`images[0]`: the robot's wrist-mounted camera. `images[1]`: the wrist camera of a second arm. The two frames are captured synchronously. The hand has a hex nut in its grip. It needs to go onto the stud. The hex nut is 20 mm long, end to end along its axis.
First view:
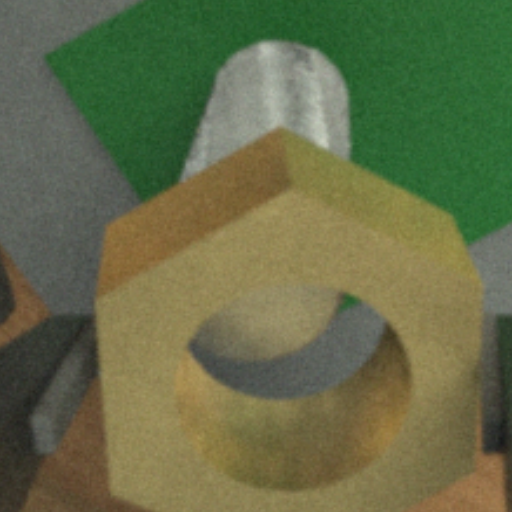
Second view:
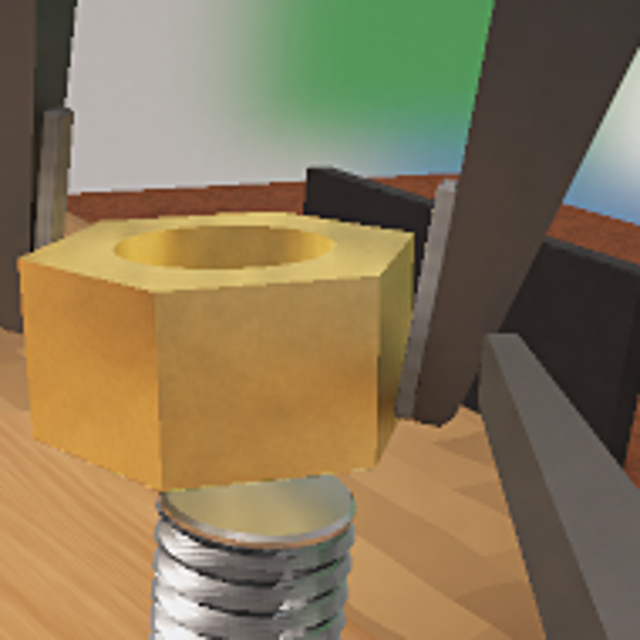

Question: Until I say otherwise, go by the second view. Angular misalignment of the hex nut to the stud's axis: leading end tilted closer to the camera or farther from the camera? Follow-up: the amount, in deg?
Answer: Closer, 2°
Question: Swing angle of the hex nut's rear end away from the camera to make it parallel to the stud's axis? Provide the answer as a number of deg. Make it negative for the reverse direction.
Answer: -2
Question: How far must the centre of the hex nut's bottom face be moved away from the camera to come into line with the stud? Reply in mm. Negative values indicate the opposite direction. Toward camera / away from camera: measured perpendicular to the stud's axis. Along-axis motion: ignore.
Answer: -1.4
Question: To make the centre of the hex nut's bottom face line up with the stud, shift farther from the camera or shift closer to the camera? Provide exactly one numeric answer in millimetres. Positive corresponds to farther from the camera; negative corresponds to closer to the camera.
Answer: -1.4
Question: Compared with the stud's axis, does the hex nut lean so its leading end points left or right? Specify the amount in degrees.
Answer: Right, 5°
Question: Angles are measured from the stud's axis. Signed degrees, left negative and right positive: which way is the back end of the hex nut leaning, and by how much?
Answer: -5°
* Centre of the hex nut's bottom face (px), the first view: (283, 308)
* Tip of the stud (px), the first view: (250, 278)
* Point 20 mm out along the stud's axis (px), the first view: (238, 350)
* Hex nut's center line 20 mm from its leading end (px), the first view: (294, 389)
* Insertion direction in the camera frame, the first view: [-0.06, -0.40, 0.91]
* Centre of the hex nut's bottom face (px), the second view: (228, 420)
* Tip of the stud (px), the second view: (258, 491)
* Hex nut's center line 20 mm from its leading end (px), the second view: (224, 249)
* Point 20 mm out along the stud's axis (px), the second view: (272, 327)
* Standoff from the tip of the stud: 7.9 mm
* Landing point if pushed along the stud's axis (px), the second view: (223, 483)
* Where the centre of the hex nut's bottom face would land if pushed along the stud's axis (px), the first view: (286, 281)
